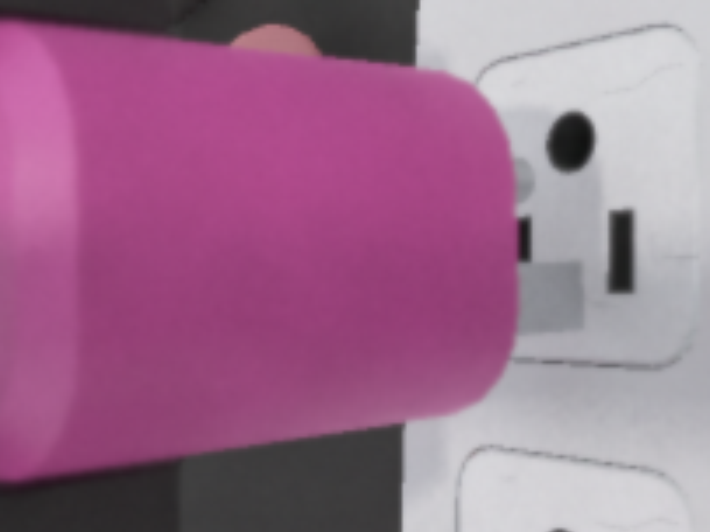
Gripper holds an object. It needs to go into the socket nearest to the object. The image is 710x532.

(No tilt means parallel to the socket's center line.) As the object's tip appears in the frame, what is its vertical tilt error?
Tip tilted up
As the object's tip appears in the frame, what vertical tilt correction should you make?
Tip tilted down
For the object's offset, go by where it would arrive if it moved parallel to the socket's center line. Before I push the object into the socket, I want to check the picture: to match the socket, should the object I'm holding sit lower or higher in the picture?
higher
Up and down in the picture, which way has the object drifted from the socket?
Down
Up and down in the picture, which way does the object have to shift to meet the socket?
Up
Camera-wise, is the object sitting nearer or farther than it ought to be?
farther
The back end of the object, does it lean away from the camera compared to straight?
No
